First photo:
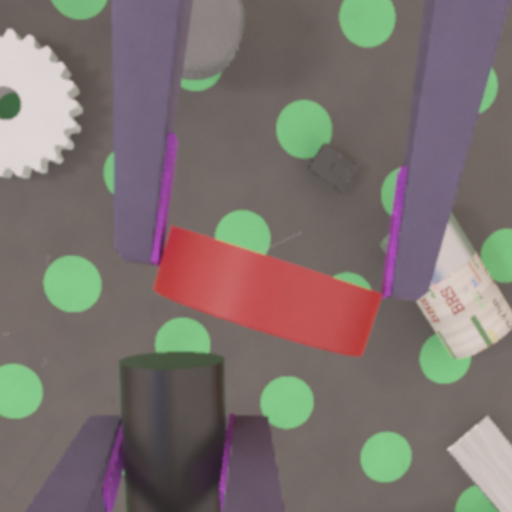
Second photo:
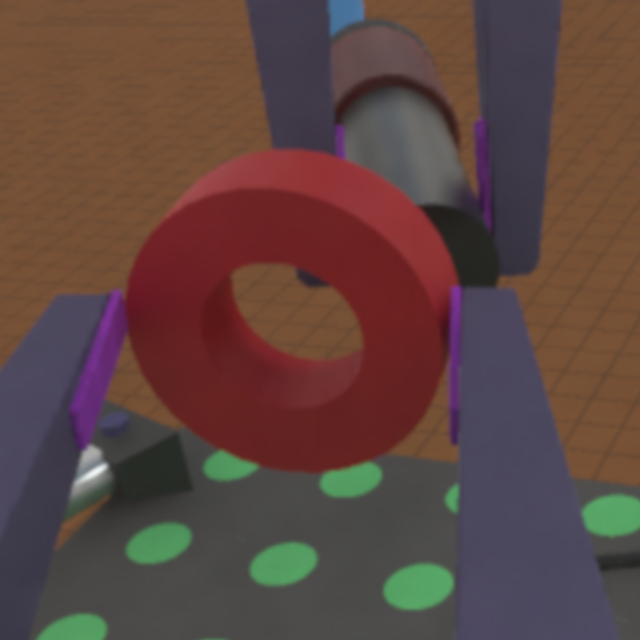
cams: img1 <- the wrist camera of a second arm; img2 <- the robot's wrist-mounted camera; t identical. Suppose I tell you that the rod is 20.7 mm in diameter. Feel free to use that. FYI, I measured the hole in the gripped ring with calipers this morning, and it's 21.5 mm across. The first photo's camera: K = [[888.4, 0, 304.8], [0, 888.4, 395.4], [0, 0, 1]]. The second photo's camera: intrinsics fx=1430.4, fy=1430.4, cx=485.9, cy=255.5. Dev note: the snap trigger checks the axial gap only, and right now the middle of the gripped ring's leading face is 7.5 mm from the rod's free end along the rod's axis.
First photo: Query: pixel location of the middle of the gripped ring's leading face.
(258, 322)
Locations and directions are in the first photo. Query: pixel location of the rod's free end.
(172, 360)
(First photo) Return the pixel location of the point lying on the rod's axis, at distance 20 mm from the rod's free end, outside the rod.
(168, 257)
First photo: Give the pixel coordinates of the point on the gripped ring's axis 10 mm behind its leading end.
(274, 272)
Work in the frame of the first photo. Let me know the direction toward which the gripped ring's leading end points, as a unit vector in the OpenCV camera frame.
[-0.31, 0.94, 0.13]
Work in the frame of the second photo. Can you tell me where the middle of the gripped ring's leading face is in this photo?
(308, 291)
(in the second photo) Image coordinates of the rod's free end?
(428, 271)
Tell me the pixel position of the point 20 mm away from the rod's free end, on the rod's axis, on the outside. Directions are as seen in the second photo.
(445, 332)
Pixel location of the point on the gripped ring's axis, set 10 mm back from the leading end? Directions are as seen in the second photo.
(287, 328)
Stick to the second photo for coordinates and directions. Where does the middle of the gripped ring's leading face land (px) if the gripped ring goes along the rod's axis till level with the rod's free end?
(306, 270)
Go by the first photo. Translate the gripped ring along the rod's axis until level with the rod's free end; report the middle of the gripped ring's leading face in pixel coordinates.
(259, 360)
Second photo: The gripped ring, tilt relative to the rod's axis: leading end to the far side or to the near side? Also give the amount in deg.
2° to the near side
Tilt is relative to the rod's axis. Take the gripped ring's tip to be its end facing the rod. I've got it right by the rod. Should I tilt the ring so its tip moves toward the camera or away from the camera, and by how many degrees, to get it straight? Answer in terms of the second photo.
Tip away from the camera, 2°
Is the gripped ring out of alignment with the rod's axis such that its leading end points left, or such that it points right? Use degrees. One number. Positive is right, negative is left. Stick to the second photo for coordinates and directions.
19
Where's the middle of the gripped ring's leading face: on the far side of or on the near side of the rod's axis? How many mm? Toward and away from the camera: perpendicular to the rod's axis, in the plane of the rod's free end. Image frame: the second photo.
4 mm to the near side
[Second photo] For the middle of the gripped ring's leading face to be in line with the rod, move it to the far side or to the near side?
far side
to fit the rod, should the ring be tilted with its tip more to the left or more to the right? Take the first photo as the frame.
right
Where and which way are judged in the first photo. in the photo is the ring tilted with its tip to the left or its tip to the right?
left
